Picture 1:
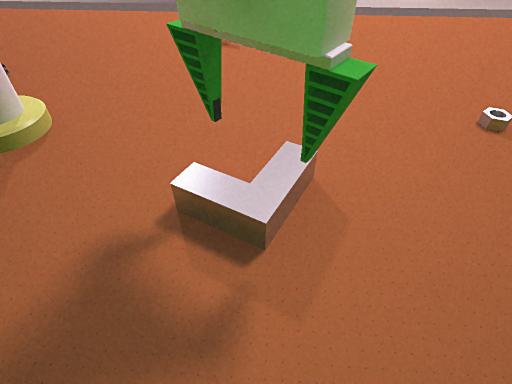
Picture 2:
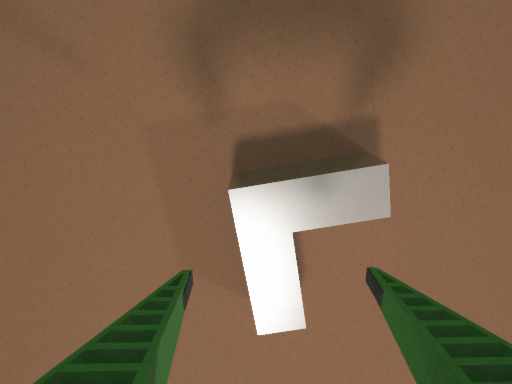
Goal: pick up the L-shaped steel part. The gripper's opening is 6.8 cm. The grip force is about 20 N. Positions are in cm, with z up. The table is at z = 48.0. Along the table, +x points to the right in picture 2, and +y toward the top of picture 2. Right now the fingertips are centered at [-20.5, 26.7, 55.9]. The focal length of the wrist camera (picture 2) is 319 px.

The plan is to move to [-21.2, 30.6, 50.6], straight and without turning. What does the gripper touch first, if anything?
Nothing

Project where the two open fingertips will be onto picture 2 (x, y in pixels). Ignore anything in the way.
[191, 152] and [324, 151]

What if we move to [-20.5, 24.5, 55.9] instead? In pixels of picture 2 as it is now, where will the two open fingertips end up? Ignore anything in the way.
[196, 324] and [360, 321]

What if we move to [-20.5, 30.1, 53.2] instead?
[198, 176] and [353, 175]

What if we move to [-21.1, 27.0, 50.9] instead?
[198, 220] and [324, 218]

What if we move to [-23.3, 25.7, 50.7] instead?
[159, 239] and [281, 237]

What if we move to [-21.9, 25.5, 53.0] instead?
[175, 264] and [313, 262]

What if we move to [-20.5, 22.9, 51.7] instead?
[210, 294] and [332, 292]

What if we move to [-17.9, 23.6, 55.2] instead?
[258, 329] and [411, 327]

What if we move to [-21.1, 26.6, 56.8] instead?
[171, 294] and [357, 291]
